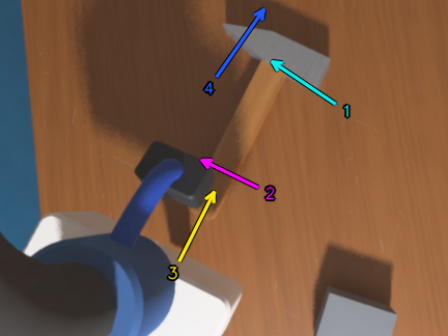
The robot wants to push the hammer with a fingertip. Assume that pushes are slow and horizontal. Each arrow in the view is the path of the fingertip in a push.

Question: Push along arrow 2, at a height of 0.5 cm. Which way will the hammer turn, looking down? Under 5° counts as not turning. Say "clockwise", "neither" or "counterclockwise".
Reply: clockwise
